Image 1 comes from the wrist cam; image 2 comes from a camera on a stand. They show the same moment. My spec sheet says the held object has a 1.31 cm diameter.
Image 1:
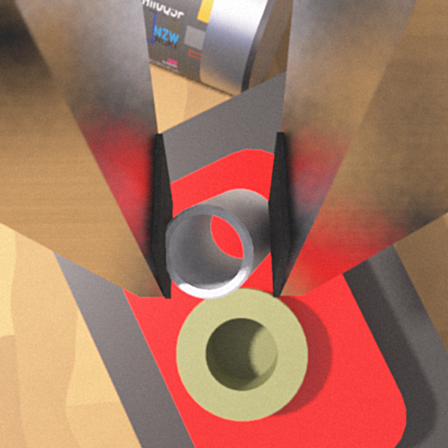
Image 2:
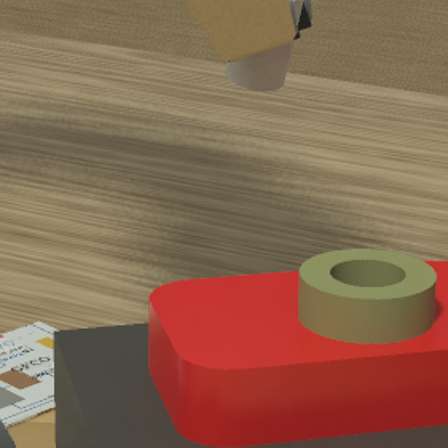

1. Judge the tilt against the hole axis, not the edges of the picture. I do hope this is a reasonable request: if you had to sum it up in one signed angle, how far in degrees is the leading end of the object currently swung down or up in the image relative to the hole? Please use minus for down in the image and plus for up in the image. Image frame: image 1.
+12°
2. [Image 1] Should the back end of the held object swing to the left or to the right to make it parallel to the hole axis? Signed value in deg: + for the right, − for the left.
+10
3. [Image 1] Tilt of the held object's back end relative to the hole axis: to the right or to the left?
Left
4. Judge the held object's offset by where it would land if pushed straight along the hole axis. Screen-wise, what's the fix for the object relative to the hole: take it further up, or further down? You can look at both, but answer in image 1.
Take it further down on the screen.
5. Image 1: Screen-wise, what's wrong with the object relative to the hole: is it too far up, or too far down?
It's too far up on the screen.
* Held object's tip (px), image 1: [240, 227]
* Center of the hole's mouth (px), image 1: [241, 354]
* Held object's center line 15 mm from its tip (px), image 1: [218, 243]
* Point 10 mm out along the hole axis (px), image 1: [239, 360]
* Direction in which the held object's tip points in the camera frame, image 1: [0.24, -0.16, 0.96]
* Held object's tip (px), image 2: [254, 76]
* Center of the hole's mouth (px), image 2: [367, 273]
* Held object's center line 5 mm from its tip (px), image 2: [259, 56]
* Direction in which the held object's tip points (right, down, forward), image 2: [-0.23, 0.84, 0.49]
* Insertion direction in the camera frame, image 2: [-0.04, 0.95, 0.32]
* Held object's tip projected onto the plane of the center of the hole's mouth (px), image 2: [250, 259]
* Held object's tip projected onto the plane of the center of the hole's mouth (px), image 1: [249, 239]
